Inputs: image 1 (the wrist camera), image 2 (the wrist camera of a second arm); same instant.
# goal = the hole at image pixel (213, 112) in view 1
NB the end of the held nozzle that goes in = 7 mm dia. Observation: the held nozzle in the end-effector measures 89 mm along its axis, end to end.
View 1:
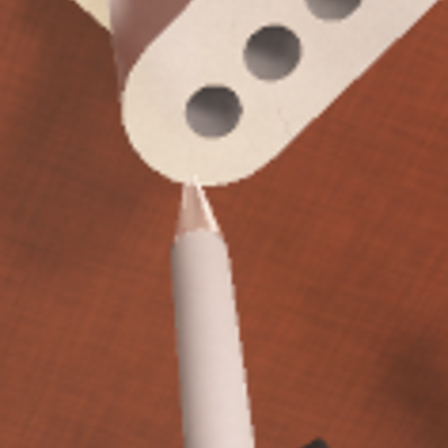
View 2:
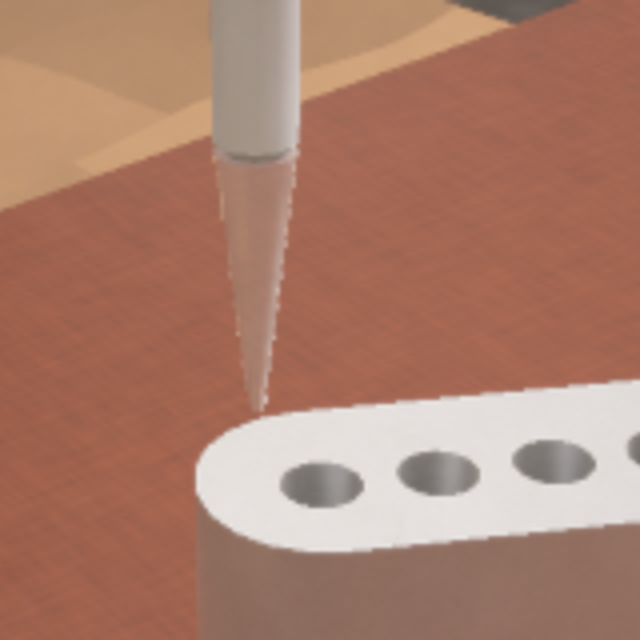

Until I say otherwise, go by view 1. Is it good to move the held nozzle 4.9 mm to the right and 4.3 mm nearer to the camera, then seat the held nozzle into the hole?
No. Tilt the held nozzle's rear end 2° to the right and 3° further from the camera, pivoting on its tip. Then make that move, and slide it straight in.
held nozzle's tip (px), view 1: (191, 178)
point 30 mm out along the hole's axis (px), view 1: (238, 213)
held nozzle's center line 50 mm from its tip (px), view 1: (210, 362)
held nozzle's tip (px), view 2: (256, 406)
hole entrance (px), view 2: (321, 484)
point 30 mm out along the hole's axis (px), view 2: (332, 173)
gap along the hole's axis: 9.3 mm
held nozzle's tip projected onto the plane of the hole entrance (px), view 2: (255, 496)
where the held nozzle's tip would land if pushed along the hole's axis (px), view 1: (185, 148)
